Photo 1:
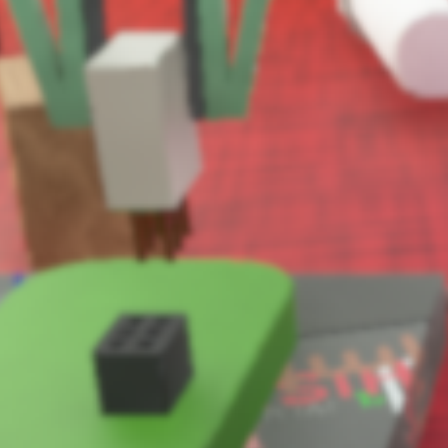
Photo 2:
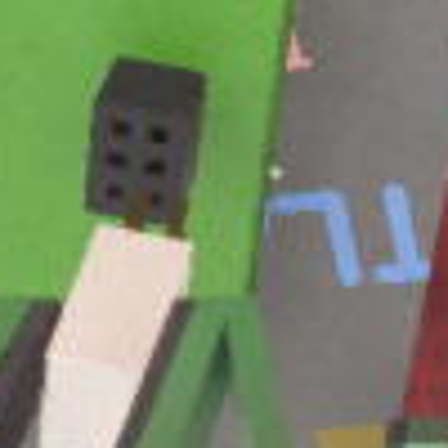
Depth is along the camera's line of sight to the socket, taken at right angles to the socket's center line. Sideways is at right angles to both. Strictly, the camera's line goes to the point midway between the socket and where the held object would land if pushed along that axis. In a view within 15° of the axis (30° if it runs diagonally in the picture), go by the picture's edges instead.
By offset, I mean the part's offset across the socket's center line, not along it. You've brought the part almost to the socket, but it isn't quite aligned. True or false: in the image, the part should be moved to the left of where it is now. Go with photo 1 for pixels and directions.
True

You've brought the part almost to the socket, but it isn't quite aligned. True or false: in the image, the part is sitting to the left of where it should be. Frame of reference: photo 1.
False

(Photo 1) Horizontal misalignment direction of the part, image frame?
right

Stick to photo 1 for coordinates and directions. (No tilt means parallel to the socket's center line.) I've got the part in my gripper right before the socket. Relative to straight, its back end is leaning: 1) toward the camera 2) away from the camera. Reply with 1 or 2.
1

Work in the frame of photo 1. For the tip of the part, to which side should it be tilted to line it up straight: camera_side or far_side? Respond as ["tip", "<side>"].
["tip", "camera_side"]

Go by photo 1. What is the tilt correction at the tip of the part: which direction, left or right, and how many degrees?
Left, 2°

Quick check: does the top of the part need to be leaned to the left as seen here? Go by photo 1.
No.

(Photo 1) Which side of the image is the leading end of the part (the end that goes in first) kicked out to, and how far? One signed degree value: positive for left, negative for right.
-2°

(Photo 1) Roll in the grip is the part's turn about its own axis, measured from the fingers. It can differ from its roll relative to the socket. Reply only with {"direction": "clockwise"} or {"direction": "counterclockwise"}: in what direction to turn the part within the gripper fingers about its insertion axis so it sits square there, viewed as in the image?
{"direction": "counterclockwise"}

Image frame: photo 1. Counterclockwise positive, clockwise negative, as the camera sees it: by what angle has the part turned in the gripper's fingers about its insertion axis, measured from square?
-13°

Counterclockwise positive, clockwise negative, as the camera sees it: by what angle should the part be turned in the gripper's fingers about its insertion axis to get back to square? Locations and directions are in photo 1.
13°

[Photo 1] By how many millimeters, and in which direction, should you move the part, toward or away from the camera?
0.7 mm away from the camera

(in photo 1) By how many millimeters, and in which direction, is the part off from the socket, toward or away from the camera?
0.7 mm toward the camera

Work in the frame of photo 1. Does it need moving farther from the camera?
Yes.
